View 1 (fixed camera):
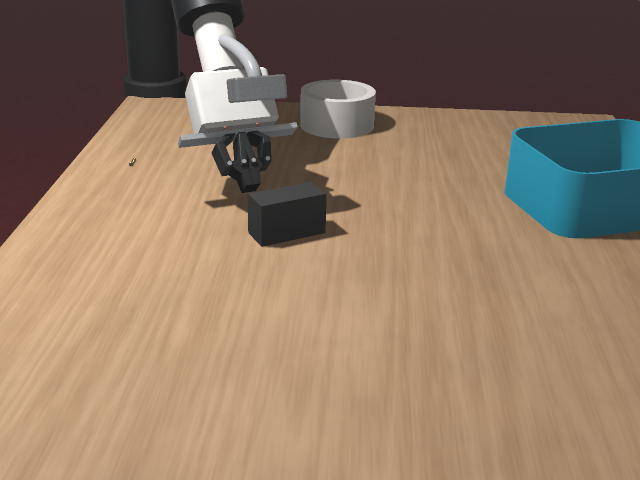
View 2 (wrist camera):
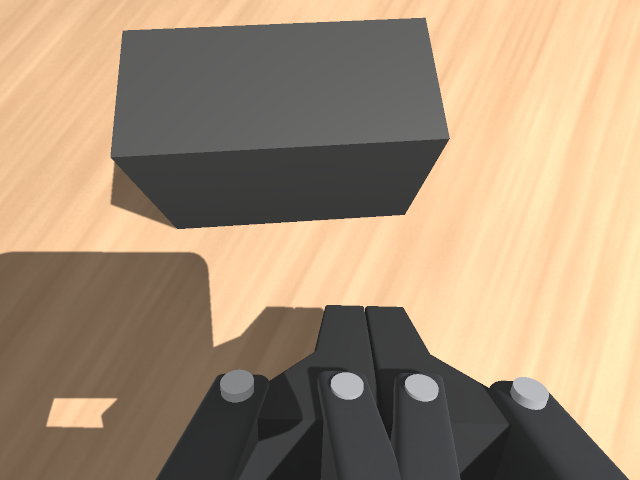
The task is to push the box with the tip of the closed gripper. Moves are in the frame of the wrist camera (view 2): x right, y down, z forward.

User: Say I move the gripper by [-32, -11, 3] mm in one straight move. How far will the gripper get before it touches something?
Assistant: All the way
